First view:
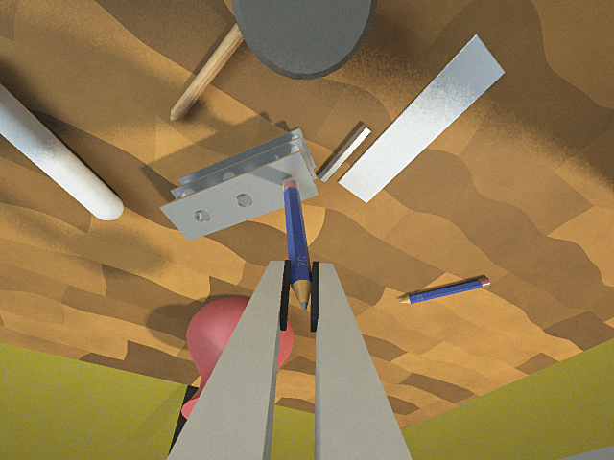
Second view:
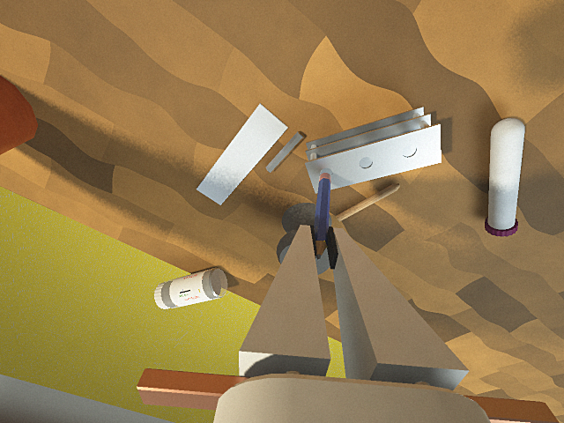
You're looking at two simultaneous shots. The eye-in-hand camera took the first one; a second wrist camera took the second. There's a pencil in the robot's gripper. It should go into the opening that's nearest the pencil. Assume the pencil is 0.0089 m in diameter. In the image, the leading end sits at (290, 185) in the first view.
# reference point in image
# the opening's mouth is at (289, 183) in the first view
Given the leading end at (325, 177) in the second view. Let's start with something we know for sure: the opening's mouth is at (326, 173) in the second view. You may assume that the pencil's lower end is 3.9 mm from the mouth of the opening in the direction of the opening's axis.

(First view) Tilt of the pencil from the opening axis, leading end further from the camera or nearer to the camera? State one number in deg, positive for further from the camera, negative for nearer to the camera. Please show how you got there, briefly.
If it were straight, the pencil would be seen about 30° from end-on
It's seen about 30° from end-on
Its tail end leans 30 - 30 = 0°
So: 0
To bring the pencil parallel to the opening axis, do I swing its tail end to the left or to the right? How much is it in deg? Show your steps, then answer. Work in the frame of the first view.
Leading end at (290, 185)
50 mm back along its center line: (297, 242)
If it were straight, that would be at (288, 242)
The difference has a component of 8.5 px to the right
At about 2.28 px/mm, that's 8.5 / 2.28 = 3.7 mm
Its tail end leans asin(3.7 / 50) = 4° that way, so its leading end points to the left
So: left, 4°
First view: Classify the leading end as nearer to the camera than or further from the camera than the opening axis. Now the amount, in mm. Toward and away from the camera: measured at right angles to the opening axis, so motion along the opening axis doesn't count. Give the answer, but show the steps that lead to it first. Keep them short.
The first view: leading end at (290, 185), opening at (289, 183)
The second view: leading end at (325, 177), opening at (326, 173)
Let g be the gap along the axis, d the offset away from the first view's camera, and s the offset to the right in the first view
s ≈ 0.7 mm
In the first view it looks 1.1 mm out along the axis: 0.49 g + 0.87 d = 1.1
In the second view it looks 2.6 mm out along the axis: 0.5 g - 0.84 d - 0.22 s = 2.6
Solving: g = 3.9 mm, d = -0.9 mm
So: nearer, 0.9 mm
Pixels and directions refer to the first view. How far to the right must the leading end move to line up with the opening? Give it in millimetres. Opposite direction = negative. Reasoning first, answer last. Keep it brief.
Leading end at (290, 185), opening at (289, 183)
Gap along the axis ≈ 3.9 mm
Pushed straight in, it lands at (290, 182)
Its miss has a component of 1.1 px to the right
Scale that way ≈ 1.72 px/mm
Offset = 1.1 / 1.72 = 0.6 mm
So: -0.6
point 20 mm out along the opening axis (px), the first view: (288, 202)
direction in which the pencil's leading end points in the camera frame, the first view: [-0.09, -0.64, 0.77]
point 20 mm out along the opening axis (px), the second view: (327, 187)
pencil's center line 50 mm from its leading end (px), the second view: (321, 217)
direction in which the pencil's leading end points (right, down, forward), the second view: [0.17, -0.62, 0.77]
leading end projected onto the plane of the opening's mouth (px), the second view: (325, 174)
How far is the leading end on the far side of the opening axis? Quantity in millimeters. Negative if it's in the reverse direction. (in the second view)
0.7
